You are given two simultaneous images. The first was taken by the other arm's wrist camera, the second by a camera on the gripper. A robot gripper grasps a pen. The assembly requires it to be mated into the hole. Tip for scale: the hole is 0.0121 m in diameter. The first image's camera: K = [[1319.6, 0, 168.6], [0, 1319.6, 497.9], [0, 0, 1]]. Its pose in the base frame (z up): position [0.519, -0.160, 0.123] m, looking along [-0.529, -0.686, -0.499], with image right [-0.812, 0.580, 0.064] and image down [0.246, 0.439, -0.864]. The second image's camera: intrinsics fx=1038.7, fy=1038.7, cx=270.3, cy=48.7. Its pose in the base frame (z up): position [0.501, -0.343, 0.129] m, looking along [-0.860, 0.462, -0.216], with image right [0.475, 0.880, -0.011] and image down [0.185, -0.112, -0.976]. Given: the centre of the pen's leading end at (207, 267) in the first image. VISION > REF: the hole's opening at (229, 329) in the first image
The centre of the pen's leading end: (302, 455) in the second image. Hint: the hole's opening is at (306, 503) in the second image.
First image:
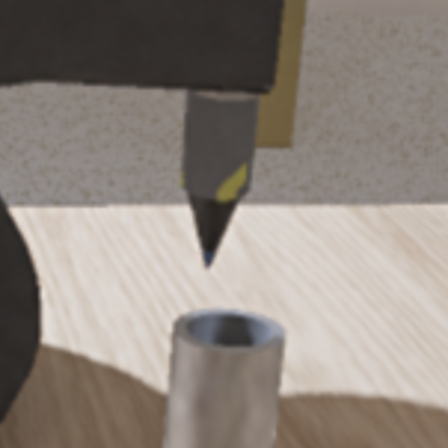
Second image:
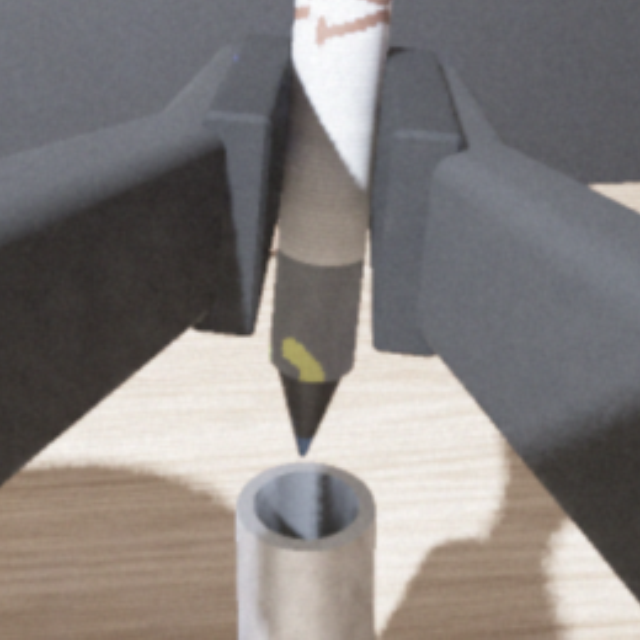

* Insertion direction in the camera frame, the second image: [0.01, 0.98, 0.22]
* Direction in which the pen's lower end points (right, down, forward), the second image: [-0.07, 0.97, 0.22]
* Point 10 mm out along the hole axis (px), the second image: (305, 424)
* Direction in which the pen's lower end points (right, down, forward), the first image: [-0.07, 0.82, 0.57]
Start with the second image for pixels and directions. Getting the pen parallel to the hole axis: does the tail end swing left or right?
Left
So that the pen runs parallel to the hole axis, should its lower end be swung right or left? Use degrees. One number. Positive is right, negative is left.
+5
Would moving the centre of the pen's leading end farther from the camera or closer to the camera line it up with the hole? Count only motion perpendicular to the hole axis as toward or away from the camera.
Farther
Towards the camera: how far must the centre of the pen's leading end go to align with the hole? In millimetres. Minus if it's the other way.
-3.7
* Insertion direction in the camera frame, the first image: [-0.06, 0.86, 0.50]
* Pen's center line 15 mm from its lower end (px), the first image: (217, 160)
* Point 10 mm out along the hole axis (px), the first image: (235, 260)
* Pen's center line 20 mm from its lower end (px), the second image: (318, 285)
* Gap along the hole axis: 8.7 mm
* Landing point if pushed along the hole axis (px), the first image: (202, 327)
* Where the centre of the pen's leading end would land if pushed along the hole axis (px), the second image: (302, 525)
